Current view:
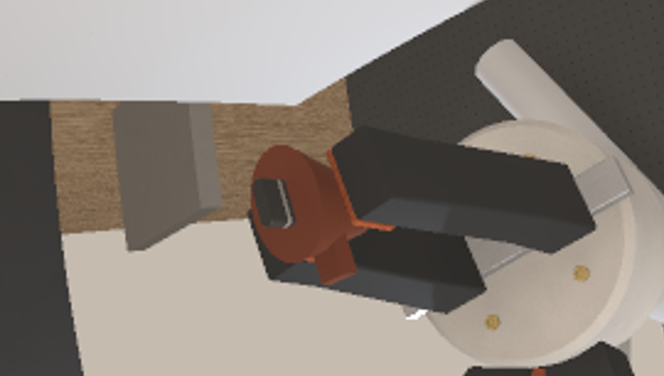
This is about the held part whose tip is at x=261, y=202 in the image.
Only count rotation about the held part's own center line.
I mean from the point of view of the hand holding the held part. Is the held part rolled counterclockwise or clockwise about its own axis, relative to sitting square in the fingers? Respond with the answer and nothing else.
Counterclockwise

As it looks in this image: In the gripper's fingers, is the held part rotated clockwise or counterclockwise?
Clockwise

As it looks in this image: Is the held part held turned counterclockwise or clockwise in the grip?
Clockwise
